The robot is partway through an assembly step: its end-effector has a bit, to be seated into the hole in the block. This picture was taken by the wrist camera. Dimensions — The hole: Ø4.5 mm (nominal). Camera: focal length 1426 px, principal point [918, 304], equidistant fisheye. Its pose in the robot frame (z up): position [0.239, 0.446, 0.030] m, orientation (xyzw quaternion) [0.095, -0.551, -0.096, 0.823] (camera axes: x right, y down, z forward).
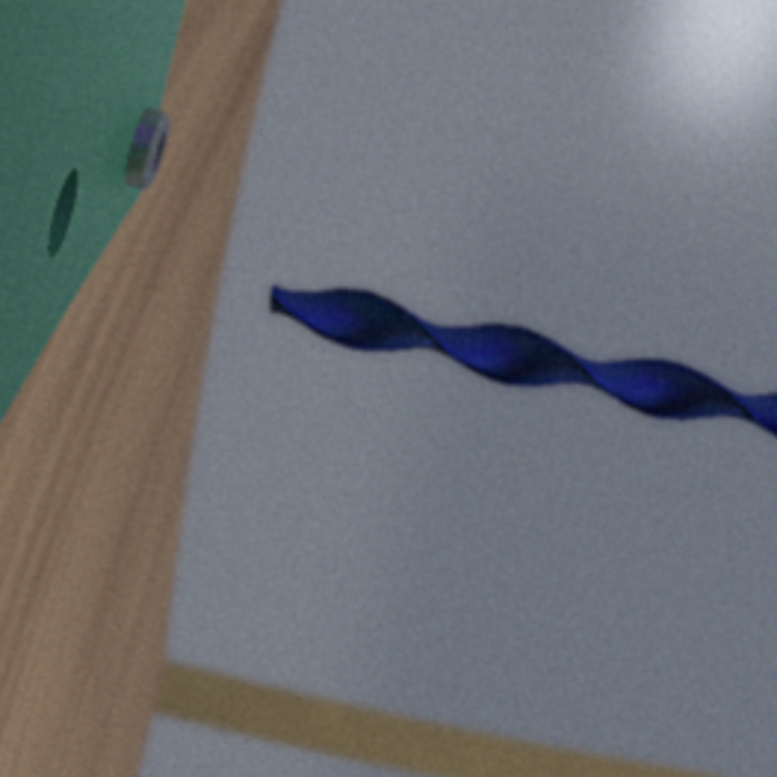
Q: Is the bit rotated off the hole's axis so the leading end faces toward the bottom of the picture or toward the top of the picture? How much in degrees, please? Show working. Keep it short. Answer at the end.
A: Leading end at [273, 299]
20 mm back along its center line: [665, 389]
If it were straight, that would be at [654, 402]
The difference has a component of 15.0 px toward the top of the picture
At about 19.88 px/mm, that's 15.0 / 19.88 = 0.8 mm
Its back end leans asin(0.8 / 20) = 2° that way, so its leading end points toward the bottom of the picture
Answer: Down, 2°

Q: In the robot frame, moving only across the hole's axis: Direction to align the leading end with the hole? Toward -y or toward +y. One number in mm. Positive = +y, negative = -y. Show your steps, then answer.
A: Move toward the bottom of the picture ≈ -1.1 mm, along [0.06, 1.00, 0.00]
Move away from the viewer ≈ -0.8 mm, along [-1.00, 0.06, 0.00]
y: -1.1 × 1.0 + -0.8 × 0.06 = -1.1 mm
Answer: -1.1

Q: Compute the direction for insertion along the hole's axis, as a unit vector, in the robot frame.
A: [0.00, 0.00, -1.00]

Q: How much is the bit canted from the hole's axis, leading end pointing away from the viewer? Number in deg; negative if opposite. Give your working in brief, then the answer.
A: If it were straight, the bit would be seen about 87° from end-on
It's seen about 80° from end-on
Its back end leans 87 - 80 = 7° toward the viewer, so its leading end points away from the viewer
Answer: +7

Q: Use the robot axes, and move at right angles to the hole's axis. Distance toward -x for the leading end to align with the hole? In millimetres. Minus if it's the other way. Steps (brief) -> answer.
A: Move toward the bottom of the picture ≈ -1.1 mm, along [0.06, 1.00, 0.00]
Move away from the viewer ≈ -0.8 mm, along [-1.00, 0.06, 0.00]
x: -1.1 × 0.06 + -0.8 × -1.0 = 0.7 mm
Answer: -0.7

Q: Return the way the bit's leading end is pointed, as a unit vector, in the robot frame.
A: [-0.12, 0.04, -0.99]

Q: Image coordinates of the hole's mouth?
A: [63, 213]

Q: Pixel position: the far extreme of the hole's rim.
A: [71, 216]

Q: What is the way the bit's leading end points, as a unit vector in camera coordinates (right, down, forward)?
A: [-0.94, -0.22, -0.26]

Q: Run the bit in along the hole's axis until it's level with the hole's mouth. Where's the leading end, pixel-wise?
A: [59, 237]
